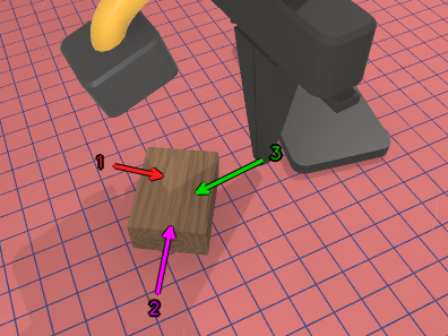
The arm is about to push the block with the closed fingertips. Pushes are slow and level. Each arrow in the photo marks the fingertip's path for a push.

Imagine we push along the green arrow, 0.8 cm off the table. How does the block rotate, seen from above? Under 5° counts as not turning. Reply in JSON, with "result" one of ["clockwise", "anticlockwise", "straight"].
{"result": "anticlockwise"}
